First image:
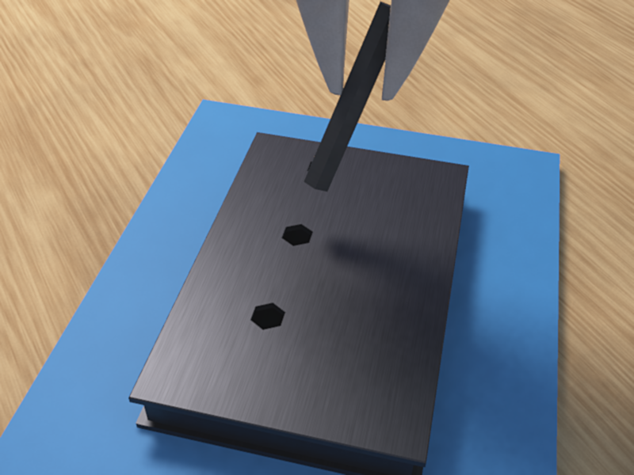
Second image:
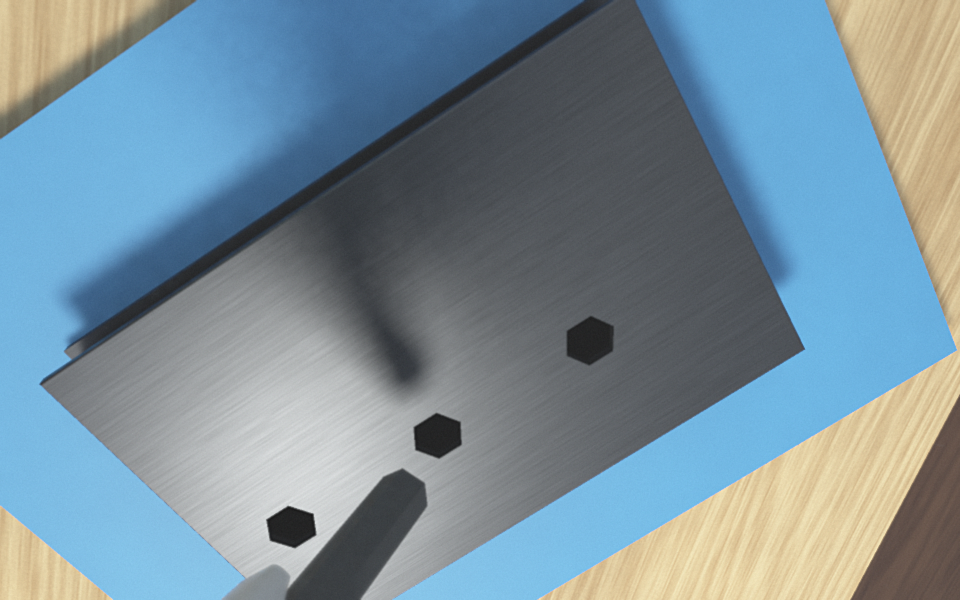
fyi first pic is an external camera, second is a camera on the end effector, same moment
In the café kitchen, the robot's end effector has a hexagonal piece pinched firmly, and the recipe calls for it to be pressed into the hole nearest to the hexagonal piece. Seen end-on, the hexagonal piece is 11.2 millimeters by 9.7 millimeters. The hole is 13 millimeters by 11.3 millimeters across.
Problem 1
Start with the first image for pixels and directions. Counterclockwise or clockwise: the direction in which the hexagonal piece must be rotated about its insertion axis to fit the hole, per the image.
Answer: clockwise

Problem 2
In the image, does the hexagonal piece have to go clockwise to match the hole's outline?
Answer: Yes.

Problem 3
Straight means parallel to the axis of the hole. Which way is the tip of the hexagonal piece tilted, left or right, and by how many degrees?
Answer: Left, 21 degrees

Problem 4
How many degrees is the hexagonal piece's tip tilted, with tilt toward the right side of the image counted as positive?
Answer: -21°

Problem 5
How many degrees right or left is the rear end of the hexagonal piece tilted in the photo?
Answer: 21° right.

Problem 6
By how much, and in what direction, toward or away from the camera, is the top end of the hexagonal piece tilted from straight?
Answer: 21° away from the camera

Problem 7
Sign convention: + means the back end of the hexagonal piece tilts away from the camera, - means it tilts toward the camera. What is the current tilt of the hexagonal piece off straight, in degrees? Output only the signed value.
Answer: +21

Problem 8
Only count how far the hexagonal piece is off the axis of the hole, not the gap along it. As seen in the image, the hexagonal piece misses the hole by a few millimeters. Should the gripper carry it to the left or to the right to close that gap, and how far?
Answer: To the left, 7 mm

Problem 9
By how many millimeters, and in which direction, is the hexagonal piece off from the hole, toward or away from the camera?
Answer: 6 mm away from the camera

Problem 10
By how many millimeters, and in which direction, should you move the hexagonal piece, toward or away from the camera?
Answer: 6 mm toward the camera
